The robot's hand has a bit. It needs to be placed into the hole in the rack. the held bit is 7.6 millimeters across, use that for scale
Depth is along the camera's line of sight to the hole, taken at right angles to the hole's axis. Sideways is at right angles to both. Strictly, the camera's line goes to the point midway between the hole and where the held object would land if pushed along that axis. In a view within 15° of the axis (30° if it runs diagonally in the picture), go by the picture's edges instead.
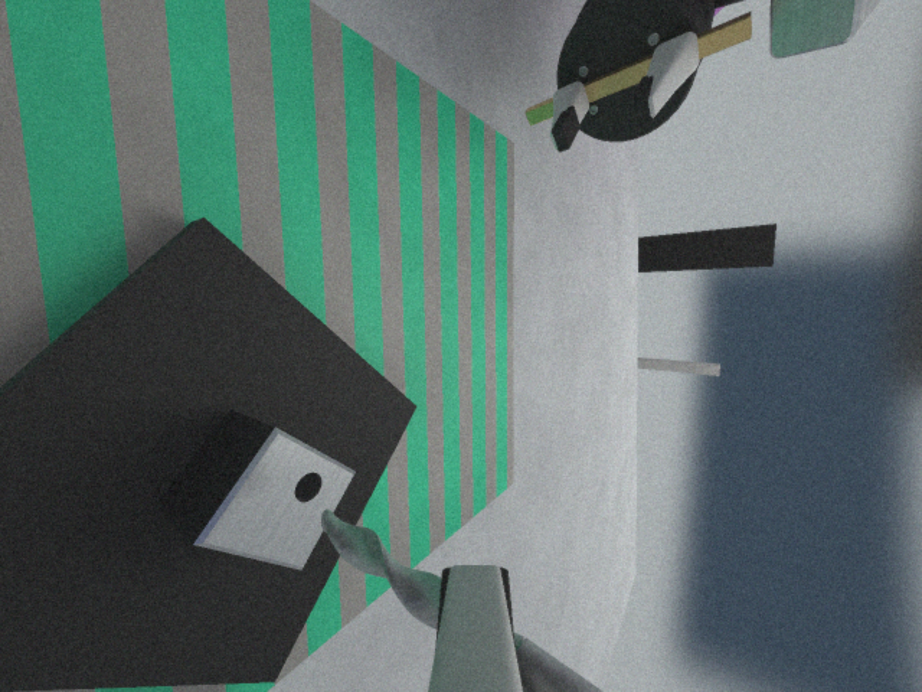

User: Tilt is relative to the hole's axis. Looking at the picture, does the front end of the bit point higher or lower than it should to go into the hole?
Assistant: higher
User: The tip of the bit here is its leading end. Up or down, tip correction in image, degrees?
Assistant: Down 4°
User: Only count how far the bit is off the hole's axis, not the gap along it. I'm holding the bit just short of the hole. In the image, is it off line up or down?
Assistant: down
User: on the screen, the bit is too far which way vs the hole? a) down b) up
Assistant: a
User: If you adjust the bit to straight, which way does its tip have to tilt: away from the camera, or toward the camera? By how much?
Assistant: Away from the camera, 8 degrees
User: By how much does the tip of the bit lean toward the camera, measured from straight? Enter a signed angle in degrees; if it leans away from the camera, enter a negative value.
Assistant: 8°
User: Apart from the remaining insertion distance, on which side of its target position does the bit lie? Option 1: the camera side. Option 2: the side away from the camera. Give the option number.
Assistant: 1
